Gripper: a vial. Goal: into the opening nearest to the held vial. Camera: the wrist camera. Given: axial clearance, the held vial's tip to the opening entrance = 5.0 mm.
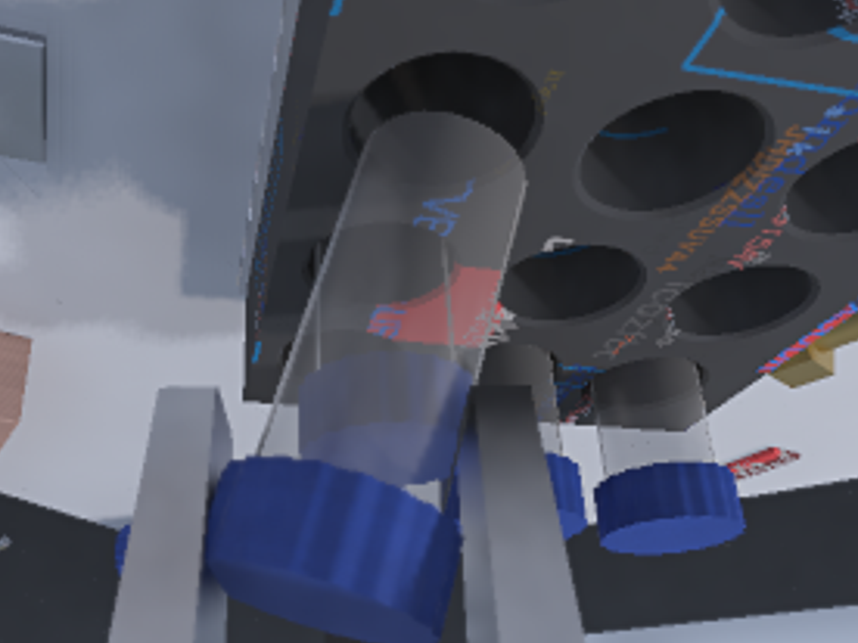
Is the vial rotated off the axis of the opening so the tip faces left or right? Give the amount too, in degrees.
right, 17°
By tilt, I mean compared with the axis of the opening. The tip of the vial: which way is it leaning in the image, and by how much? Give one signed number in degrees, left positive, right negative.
-17°
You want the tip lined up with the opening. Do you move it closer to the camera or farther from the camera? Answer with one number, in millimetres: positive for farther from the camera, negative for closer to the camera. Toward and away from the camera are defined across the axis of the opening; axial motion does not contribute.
-3
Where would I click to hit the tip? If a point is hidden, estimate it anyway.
(444, 169)
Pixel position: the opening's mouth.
(441, 131)
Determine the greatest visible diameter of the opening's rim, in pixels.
188 px
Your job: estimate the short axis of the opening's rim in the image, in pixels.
131 px
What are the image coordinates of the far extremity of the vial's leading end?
(447, 217)
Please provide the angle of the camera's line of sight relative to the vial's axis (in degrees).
50°
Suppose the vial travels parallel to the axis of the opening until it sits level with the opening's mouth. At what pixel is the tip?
(442, 143)
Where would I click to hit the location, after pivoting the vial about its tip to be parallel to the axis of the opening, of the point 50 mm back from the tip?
(470, 479)
